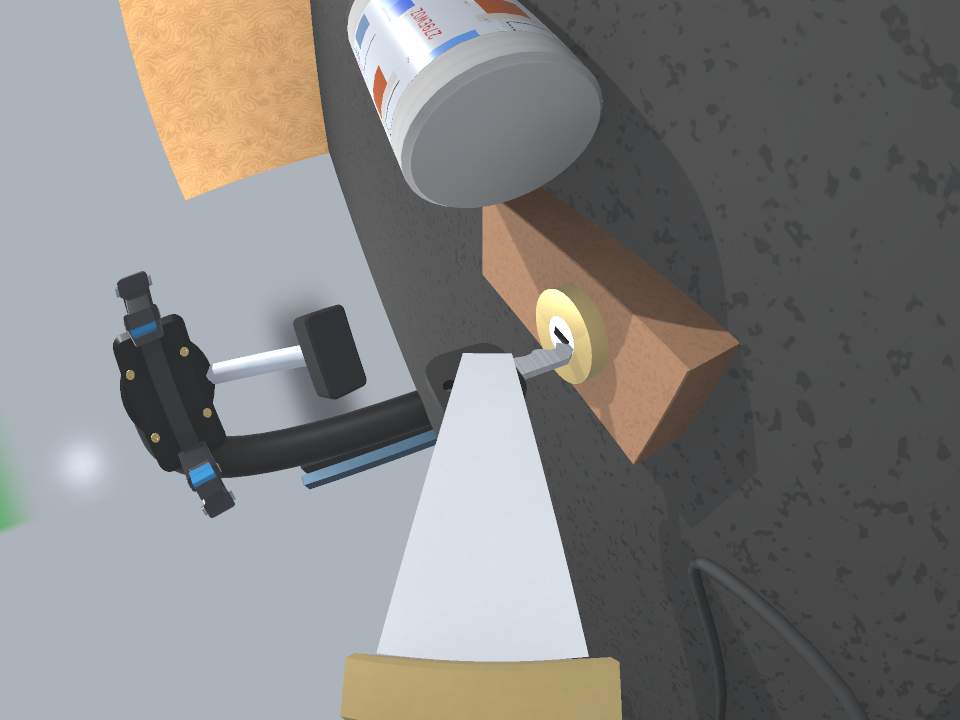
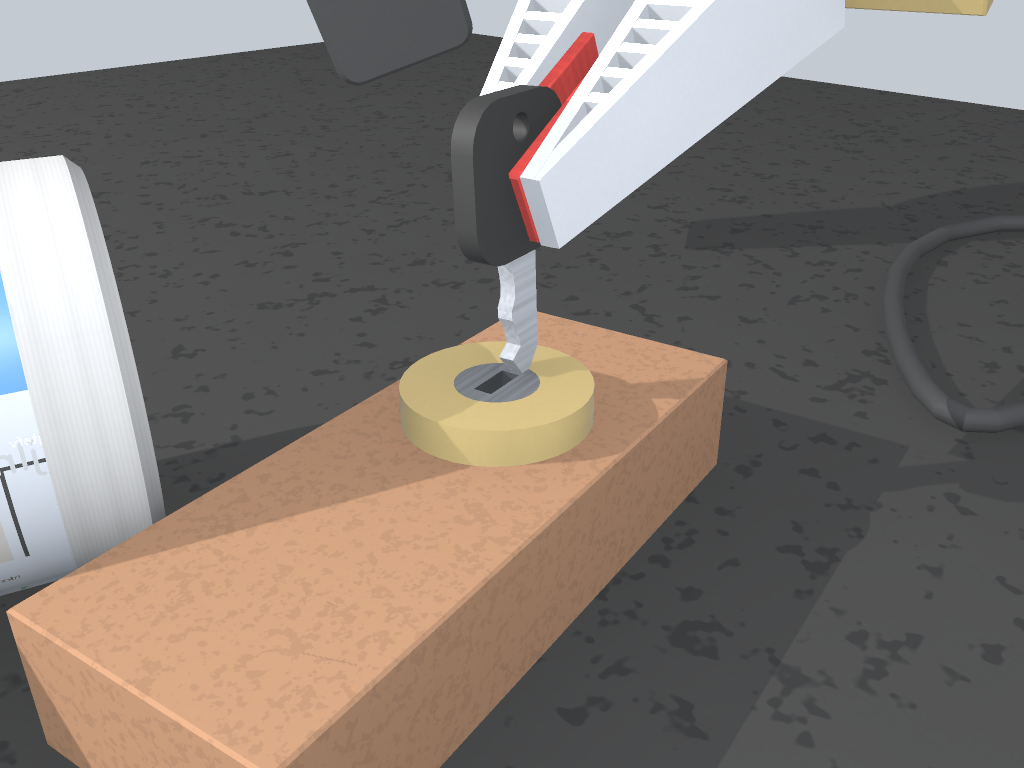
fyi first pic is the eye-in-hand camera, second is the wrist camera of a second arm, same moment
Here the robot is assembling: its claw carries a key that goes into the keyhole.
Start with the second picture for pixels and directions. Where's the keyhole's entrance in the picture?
[496, 382]
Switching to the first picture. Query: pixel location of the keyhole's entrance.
[561, 337]
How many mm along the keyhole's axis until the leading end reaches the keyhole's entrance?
0 mm
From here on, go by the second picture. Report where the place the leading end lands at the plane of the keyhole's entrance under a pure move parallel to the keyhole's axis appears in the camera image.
[519, 369]
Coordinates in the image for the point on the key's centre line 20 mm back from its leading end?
[514, 243]
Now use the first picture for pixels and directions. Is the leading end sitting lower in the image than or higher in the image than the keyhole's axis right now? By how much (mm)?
4 mm lower
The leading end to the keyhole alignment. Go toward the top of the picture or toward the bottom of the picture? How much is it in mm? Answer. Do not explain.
4 mm up
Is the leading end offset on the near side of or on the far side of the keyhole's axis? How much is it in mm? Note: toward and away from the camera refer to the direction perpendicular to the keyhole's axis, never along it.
3 mm to the near side
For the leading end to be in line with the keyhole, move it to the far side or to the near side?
far side
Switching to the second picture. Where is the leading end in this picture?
[519, 368]
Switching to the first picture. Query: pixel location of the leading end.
[570, 350]
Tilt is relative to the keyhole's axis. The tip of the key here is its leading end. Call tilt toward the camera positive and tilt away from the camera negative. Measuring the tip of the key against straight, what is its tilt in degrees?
-2°
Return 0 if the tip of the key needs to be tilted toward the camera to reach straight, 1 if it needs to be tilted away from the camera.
0
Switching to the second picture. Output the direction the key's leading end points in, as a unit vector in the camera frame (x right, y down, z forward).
[0.04, 0.90, 0.44]
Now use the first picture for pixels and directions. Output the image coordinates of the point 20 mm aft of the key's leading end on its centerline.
[509, 370]
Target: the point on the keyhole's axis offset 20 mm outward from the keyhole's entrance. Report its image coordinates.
[500, 358]
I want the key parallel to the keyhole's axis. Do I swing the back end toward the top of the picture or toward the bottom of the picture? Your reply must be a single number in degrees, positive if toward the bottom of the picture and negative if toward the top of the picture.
1
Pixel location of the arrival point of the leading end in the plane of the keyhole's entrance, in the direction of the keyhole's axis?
[571, 349]
